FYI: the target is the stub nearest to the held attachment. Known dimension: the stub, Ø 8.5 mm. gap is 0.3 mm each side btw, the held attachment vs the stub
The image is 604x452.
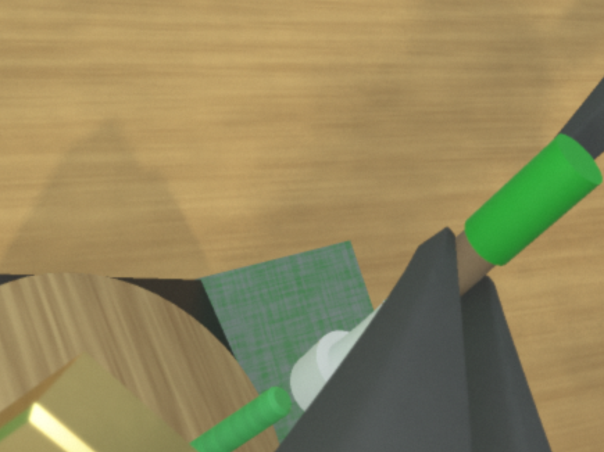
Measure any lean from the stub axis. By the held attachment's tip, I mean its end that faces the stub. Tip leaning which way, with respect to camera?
Away from the camera.
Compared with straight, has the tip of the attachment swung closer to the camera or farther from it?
farther
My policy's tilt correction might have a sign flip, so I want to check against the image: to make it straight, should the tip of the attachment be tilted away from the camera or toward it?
The tip should be tilted toward the camera.
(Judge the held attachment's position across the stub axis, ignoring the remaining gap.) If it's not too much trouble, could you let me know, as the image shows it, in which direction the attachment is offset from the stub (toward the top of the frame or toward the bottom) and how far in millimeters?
Toward the bottom of the frame, 3 mm
